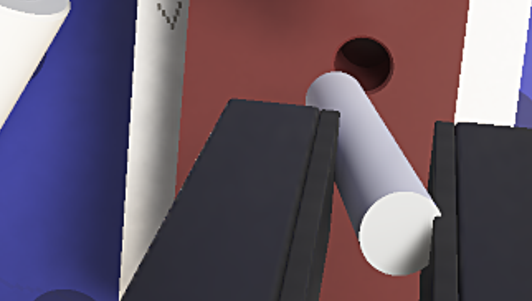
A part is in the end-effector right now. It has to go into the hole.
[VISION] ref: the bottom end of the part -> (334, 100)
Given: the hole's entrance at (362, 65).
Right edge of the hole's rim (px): (390, 71)
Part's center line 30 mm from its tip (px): (399, 227)
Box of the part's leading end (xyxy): [305, 71, 364, 129]
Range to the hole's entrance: 10.7 cm
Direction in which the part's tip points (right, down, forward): [-0.18, -0.09, 0.98]
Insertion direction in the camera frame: [0.02, -0.21, 0.98]
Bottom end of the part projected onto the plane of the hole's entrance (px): (343, 59)
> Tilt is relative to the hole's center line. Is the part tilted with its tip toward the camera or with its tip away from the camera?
It's tilted 9.2° with its tip away from the camera.
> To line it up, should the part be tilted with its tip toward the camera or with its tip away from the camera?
Tilt it 9.2° with its tip toward the camera.
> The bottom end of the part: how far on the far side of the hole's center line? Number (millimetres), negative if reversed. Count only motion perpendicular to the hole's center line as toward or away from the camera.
0
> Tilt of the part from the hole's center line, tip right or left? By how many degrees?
Left, 10.2 degrees
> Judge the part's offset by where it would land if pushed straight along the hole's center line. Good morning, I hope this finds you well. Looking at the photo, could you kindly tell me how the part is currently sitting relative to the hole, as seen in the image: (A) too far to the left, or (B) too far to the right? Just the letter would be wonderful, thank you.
A
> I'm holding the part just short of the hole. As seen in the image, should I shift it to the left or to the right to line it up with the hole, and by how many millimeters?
To the right, 2 mm
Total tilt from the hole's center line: 13.7 degrees
